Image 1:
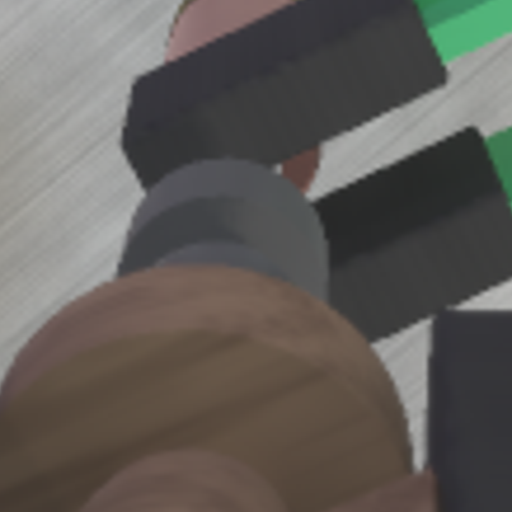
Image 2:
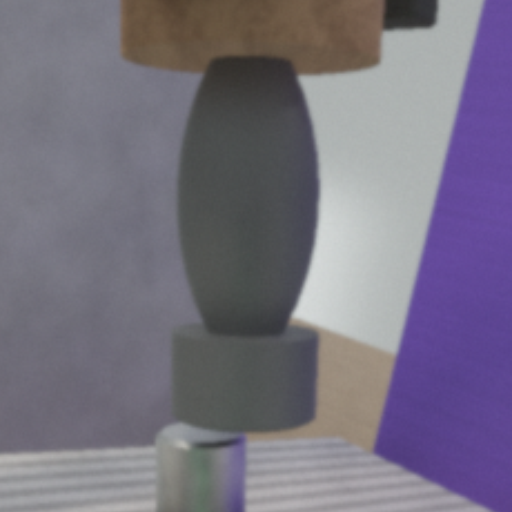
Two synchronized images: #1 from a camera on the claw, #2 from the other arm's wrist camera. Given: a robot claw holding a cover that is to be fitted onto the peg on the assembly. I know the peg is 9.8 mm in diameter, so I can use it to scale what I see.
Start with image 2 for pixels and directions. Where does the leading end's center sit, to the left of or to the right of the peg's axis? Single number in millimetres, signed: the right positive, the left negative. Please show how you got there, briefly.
Leading end at (243, 415), peg at (201, 431)
Gap along the axis ≈ 2.7 mm
Pushed straight on, it lands at (243, 441)
Its miss has a component of 41.5 px to the right
Scale that way ≈ 9.45 px/mm
Offset = 41.5 / 9.45 = 4.4 mm
So: 4.4
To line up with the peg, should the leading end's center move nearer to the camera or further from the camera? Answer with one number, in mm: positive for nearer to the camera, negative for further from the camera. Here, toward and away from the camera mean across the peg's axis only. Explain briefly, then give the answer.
Image 2: leading end at (243, 415), peg at (201, 431)
Image 1: leading end at (226, 253), peg at (210, 310)
Let g be the gap along the axis, d the offset away from image 2's camera, and s the offset to the right in image 2
s ≈ 4.4 mm
In image 2 it looks 1.7 mm out along the axis: 0.97 g + 0.25 d - 0.01 s = 1.7
In image 1 it looks 0.6 mm across the axis (right is positive): -0.81 d - 0.58 s = 0.6
Solving: g = 2.8 mm, d = -3.9 mm
So: -3.9
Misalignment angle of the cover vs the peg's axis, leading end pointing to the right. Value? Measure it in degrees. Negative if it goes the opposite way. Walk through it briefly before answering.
Leading end at (243, 415)
30 mm back along its center line: (250, 113)
If it were straight, that would be at (250, 113)
The difference has a component of 0.0 px to the right
At about 10.36 px/mm, that's 0.0 / 10.36 = 0.0 mm
Its rear end leans asin(0.0 / 30) = 0° that way
So: 0
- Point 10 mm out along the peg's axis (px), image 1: (203, 363)
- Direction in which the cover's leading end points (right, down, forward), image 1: [-0.01, -0.26, 0.97]
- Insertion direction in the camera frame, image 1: [-0.01, -0.26, 0.97]
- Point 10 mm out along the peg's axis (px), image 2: (202, 339)
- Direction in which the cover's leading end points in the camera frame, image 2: [-0.02, 0.98, 0.22]
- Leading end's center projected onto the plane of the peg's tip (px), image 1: (227, 240)
